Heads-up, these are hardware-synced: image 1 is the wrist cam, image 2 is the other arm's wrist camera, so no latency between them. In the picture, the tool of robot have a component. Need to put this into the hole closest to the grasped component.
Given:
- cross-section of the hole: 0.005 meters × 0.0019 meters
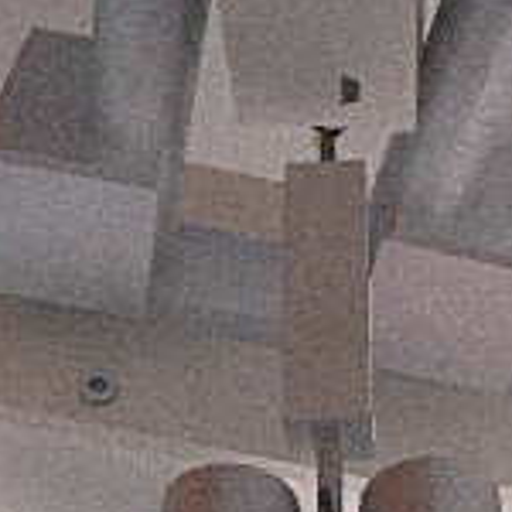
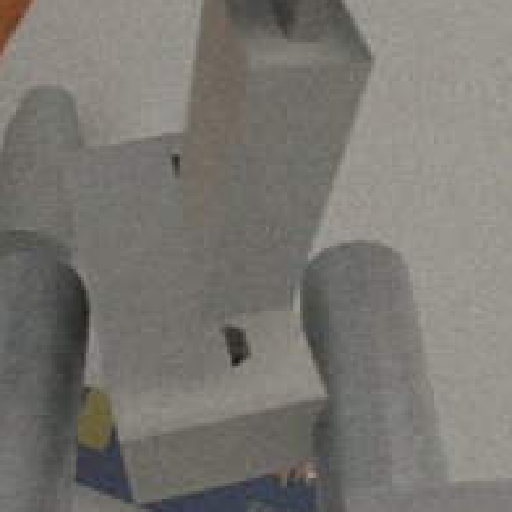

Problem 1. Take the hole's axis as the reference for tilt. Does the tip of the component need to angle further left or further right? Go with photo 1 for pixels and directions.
Further right

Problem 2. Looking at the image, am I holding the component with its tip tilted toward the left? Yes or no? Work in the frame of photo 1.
Yes

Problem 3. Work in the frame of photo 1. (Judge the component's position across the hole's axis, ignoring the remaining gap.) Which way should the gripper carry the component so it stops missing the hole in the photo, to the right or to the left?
It should carry it to the right.

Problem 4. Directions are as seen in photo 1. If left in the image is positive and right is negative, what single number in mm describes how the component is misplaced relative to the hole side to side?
+1 mm

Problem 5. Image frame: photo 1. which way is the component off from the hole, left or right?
left

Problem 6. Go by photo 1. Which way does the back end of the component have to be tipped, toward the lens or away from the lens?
Toward the lens

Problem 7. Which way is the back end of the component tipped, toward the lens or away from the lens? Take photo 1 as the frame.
Away from the lens
